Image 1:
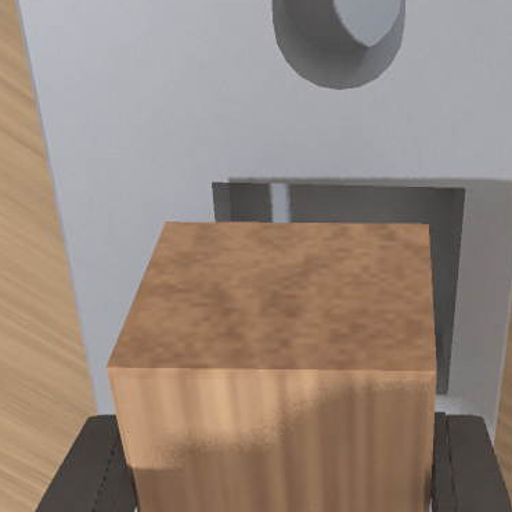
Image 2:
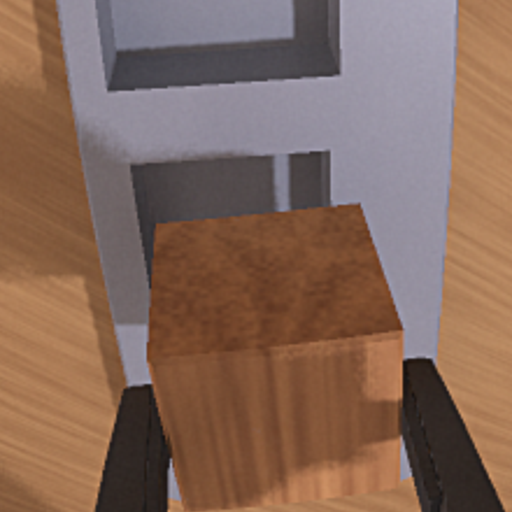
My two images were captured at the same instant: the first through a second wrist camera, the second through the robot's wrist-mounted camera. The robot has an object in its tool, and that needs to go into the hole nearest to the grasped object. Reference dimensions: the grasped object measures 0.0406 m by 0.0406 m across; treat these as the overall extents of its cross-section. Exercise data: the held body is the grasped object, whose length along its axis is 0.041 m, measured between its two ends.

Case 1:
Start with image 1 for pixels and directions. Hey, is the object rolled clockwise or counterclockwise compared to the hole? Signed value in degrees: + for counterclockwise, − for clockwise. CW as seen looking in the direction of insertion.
1

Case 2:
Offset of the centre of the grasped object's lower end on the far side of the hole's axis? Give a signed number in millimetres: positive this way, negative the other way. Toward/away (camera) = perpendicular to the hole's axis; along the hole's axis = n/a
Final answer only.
-2.1

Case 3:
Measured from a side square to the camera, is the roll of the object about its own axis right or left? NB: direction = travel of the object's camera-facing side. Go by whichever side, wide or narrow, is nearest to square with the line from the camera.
Left
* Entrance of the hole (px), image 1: (338, 296)
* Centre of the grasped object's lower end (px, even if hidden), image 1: (303, 331)
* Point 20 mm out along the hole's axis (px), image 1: (335, 356)
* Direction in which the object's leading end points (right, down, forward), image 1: [0.02, -0.64, 0.77]
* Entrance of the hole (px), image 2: (236, 240)
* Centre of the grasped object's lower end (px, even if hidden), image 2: (266, 292)
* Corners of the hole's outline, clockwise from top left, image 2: (129, 164), (330, 150), (332, 305), (154, 318)
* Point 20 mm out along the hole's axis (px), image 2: (240, 295)
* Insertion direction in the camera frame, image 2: [-0.10, -0.38, 0.92]
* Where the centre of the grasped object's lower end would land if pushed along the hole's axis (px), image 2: (261, 247)
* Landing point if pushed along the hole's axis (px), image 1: (309, 284)

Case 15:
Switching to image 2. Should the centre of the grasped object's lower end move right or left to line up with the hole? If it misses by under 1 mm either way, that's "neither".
Left

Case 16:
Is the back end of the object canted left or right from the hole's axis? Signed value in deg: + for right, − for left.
1

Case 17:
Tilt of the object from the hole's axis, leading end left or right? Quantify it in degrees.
1° left
